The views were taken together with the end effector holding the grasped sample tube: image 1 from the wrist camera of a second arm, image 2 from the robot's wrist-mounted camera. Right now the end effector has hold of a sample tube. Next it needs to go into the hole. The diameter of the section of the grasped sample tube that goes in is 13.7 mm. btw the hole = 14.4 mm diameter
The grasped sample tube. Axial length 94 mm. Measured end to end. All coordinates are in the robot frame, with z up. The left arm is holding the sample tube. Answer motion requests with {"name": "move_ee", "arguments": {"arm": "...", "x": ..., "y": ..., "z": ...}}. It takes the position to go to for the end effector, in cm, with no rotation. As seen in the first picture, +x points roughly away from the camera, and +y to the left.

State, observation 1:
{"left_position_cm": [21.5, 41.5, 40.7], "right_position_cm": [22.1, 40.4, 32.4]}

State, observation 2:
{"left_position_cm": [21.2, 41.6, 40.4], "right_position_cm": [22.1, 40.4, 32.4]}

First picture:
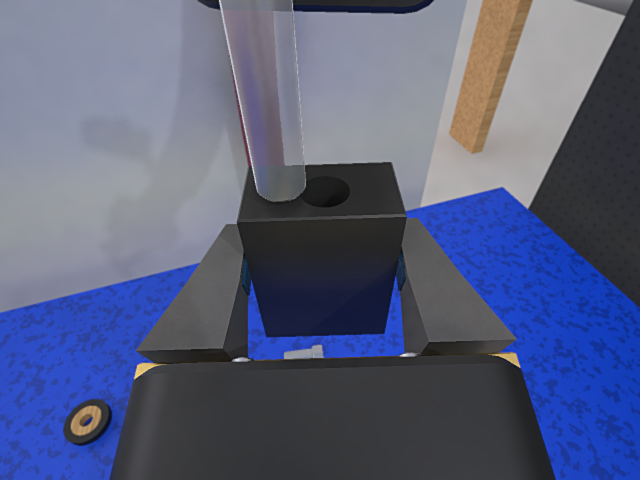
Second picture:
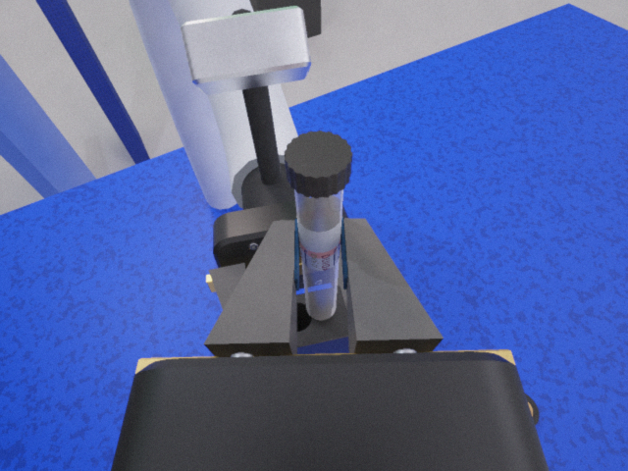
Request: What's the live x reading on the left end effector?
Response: 21.2 cm

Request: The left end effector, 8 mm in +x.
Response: {"name": "move_ee", "arguments": {"arm": "left", "x": 22.0, "y": 41.6, "z": 40.4}}

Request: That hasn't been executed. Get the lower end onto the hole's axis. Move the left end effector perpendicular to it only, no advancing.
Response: {"name": "move_ee", "arguments": {"arm": "left", "x": 21.3, "y": 40.4, "z": 40.4}}
